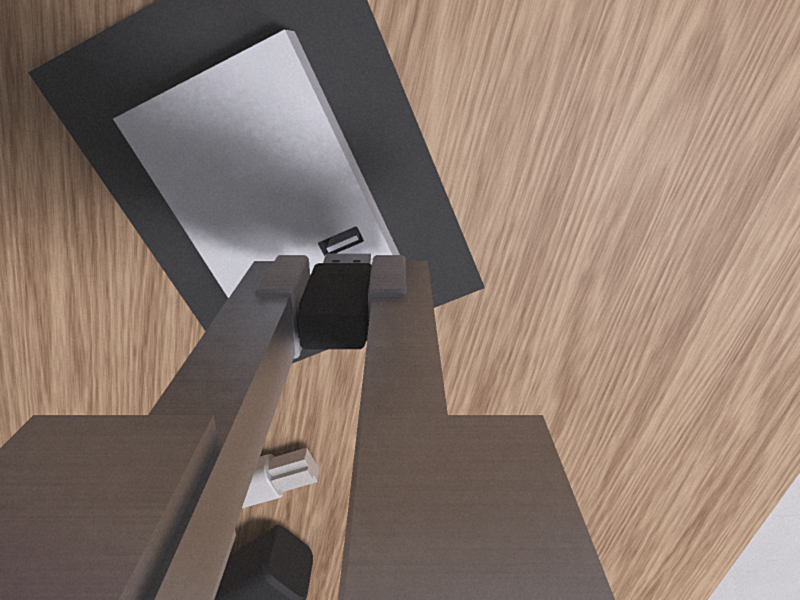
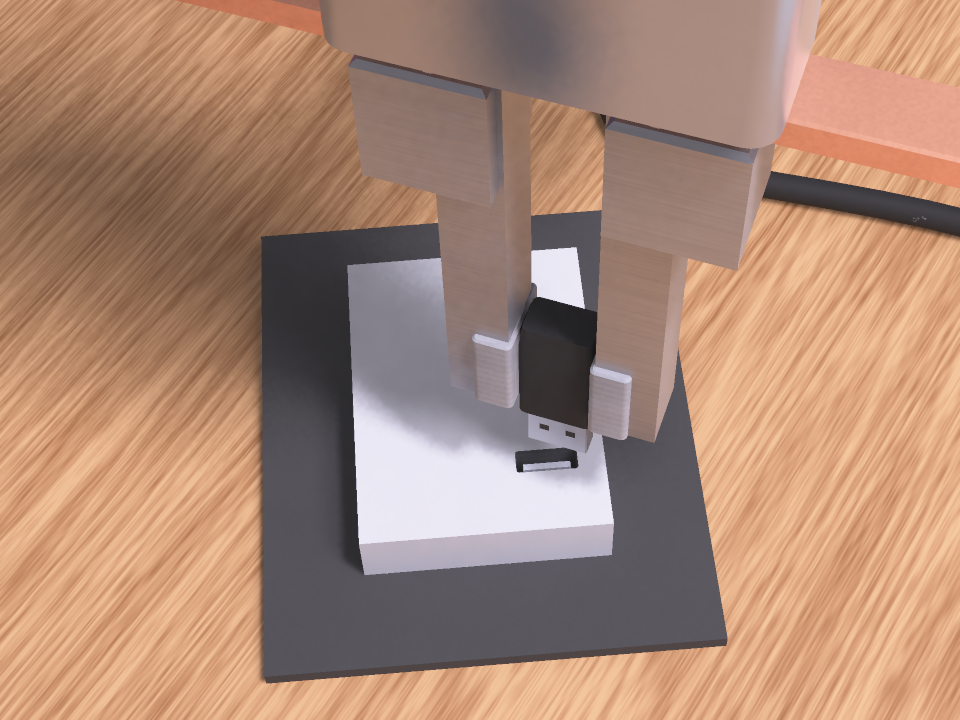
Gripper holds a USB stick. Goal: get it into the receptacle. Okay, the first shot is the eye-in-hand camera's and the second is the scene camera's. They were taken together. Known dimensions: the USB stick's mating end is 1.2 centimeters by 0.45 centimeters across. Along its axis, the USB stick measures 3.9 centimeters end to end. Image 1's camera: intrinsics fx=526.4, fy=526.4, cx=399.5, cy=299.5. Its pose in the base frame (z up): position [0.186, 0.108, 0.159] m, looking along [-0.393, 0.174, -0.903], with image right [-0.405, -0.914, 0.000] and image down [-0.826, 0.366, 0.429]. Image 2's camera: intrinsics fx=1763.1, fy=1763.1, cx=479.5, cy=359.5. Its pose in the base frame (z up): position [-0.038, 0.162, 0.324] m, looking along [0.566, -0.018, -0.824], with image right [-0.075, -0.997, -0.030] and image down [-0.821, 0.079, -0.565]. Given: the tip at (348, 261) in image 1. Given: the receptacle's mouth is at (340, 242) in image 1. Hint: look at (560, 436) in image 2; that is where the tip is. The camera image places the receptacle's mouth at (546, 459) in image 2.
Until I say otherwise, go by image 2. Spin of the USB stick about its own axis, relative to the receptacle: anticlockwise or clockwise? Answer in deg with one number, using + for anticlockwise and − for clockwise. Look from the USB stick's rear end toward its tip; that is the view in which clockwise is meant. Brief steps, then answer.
Across its tip, its midline runs from (531, 428) to (589, 445)
Matched to the receptacle, that would run from (530, 439) to (591, 434)
So it's rolled about 24° clockwise
So: -24
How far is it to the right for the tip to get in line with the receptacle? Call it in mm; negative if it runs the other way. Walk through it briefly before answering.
Tip at (560, 436), receptacle at (546, 459)
Gap along the axis ≈ 12.2 mm
Pushed straight in, it lands at (560, 468)
Its miss has a component of 13.8 px to the right
Scale that way ≈ 4.94 px/mm
Offset = 13.8 / 4.94 = 2.8 mm
So: -2.8
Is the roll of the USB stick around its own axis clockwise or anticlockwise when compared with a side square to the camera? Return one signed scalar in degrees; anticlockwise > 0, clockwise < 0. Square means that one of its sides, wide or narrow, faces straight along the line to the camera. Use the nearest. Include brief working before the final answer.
Across its tip, its midline runs from (531, 428) to (589, 445)
Square to the camera, that would run from (530, 436) to (591, 437)
So it's rolled about 17° clockwise
So: -17
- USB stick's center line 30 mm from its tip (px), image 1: (336, 312)
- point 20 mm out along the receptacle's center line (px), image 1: (332, 268)
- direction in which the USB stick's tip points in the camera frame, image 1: [0.00, -0.43, 0.90]
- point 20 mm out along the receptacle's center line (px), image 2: (546, 406)
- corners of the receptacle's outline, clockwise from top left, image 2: (514, 451), (576, 446), (578, 468), (516, 473)
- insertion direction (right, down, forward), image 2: [0.03, 0.57, 0.82]
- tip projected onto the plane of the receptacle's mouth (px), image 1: (352, 245)
